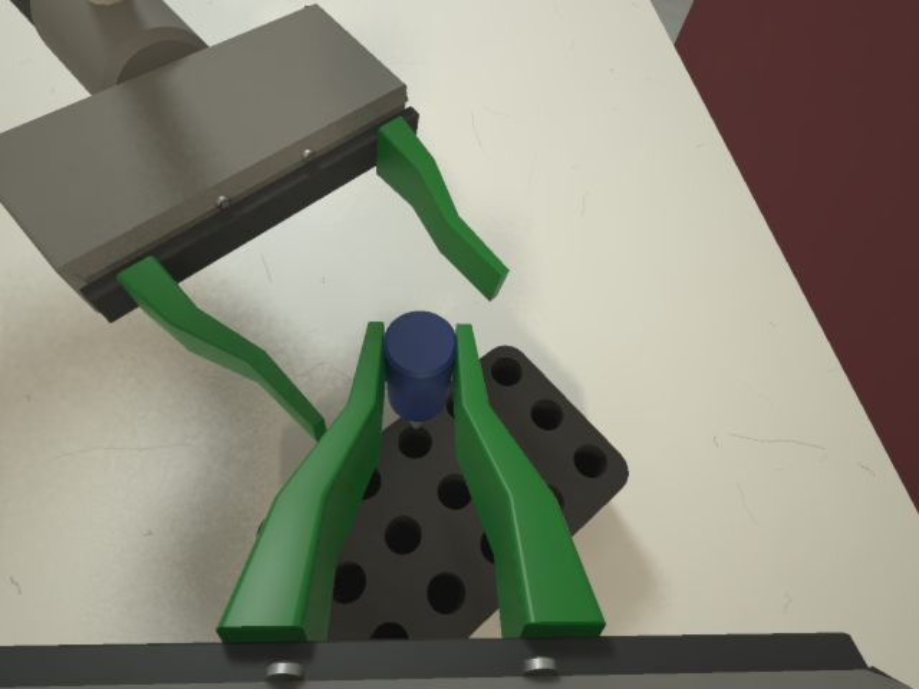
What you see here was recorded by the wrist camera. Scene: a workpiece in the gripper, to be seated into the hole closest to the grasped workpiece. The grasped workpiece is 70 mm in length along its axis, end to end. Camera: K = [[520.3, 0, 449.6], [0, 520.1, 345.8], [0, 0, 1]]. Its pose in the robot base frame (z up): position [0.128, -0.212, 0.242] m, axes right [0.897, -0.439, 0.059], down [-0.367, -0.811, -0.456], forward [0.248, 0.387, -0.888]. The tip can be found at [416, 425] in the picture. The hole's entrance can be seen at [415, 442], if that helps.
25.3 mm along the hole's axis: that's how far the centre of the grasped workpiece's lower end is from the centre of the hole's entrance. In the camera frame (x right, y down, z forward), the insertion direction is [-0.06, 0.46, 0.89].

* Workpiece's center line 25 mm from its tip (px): [417, 402]
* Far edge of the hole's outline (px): [415, 425]
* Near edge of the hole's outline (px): [415, 458]
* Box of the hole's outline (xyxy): [397, 425, 432, 458]
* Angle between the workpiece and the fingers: 66 deg
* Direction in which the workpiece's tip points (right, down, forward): [-0.07, 0.42, 0.90]
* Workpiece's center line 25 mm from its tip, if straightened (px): [416, 400]
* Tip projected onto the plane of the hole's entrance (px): [415, 445]

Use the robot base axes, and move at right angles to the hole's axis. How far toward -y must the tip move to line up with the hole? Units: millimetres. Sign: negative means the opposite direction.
-2

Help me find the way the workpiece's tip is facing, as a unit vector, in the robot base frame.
[0.00, 0.04, -1.00]

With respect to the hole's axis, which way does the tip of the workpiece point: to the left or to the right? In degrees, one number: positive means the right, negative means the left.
-1

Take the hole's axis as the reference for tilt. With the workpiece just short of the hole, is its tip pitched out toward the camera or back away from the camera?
Back away from the camera

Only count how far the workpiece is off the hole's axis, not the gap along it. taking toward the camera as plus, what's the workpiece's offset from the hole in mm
+2 mm

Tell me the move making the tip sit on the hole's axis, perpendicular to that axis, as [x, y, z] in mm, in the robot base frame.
[0.3, 1.6, 0.0]
